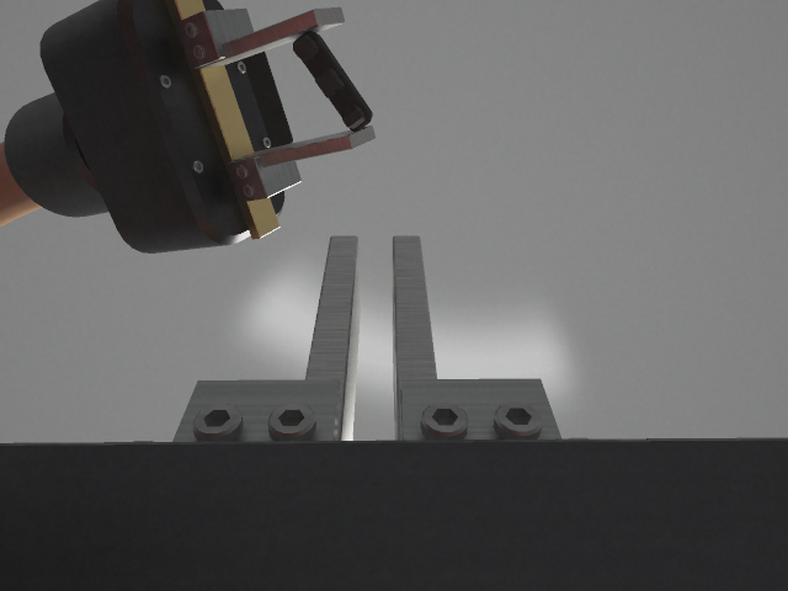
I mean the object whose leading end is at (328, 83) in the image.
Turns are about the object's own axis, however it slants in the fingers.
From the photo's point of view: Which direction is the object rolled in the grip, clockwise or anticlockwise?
Anticlockwise
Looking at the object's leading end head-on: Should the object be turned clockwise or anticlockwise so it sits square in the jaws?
Clockwise
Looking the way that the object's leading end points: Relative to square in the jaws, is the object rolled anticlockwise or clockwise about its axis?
Clockwise
